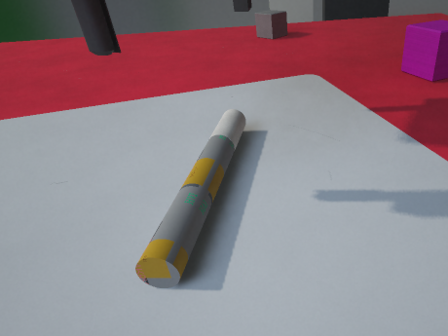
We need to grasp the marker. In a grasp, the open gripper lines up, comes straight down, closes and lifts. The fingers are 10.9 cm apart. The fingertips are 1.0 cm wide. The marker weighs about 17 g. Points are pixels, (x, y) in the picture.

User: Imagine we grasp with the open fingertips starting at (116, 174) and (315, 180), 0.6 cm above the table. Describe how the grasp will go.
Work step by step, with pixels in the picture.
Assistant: Way in: clear.
The fingers overlap it by 1.0 cm from their tips.
Width at the pads: 1.6 cm
Once gripped, the pads press on it head-on.
Weight: about 17 g
Center of mass: (207, 173), 0.0 cm horizontally from the middle of where it's gripped
The pads can hold that.
Answer: It's held firmly, and lifts cleanly.
